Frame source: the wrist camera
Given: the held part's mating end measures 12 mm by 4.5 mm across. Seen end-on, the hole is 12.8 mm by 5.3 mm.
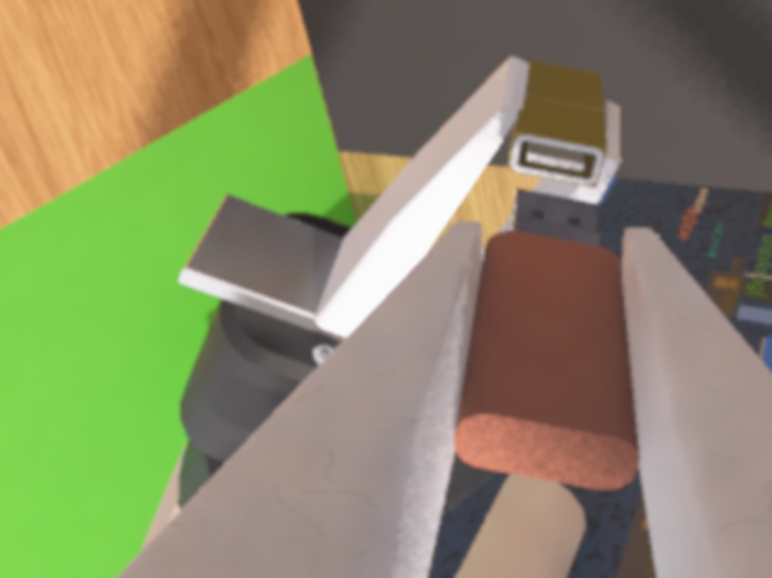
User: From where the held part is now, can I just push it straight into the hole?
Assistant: Yes. It's lined up and straight, so slide it straight in.
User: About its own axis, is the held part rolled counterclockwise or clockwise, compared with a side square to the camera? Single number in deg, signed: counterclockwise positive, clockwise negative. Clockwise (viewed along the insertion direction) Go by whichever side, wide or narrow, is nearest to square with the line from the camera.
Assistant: -10
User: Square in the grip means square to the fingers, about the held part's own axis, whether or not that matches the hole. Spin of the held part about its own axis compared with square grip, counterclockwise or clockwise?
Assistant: Clockwise
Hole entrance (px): (556, 160)
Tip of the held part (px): (553, 206)
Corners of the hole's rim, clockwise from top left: (521, 139), (598, 154), (590, 180), (515, 166)
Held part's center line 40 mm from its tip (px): (546, 448)
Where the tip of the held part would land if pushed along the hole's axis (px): (554, 159)
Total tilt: 0°
